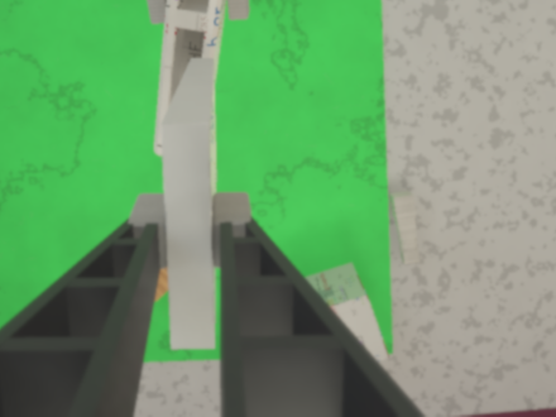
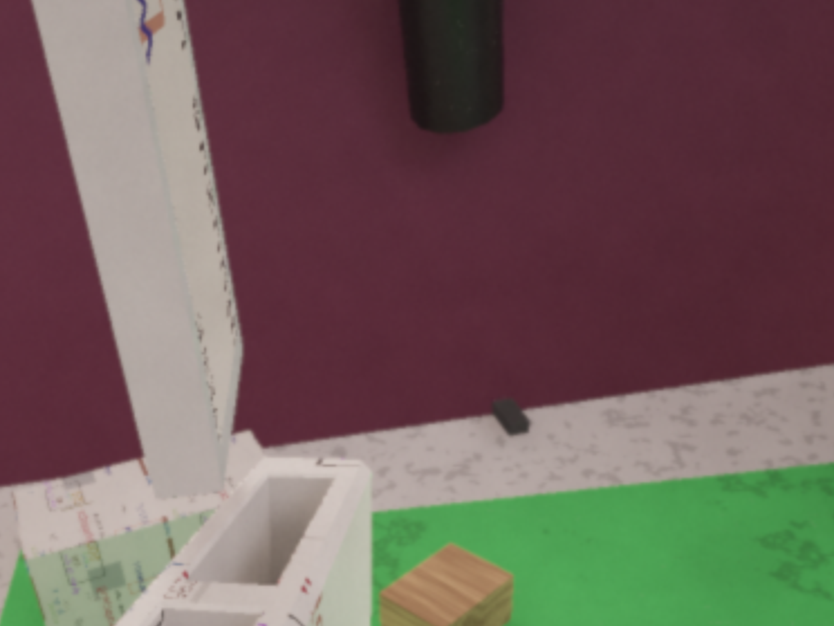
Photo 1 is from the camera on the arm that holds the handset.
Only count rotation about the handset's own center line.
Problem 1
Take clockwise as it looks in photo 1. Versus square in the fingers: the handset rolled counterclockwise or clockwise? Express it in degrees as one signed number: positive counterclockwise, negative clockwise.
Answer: 0
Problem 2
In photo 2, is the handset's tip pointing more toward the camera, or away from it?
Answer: Away
